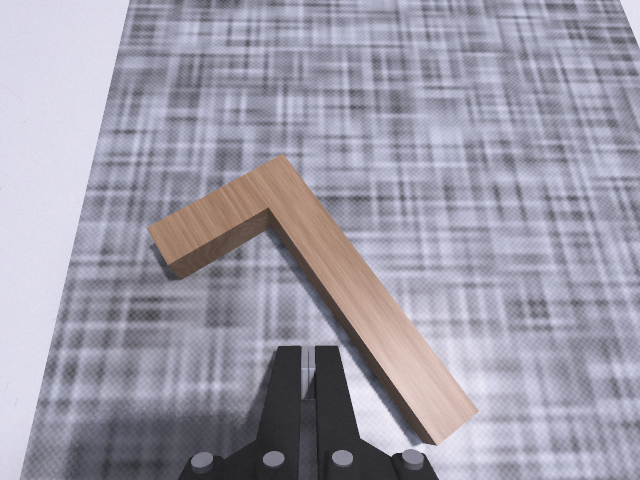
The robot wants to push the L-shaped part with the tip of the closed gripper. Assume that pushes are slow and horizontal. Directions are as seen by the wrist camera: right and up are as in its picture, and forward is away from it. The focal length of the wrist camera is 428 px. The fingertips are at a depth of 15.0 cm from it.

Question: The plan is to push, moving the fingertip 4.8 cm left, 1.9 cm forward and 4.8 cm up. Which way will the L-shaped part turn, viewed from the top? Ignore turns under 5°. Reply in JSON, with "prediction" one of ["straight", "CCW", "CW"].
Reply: {"prediction": "CW"}
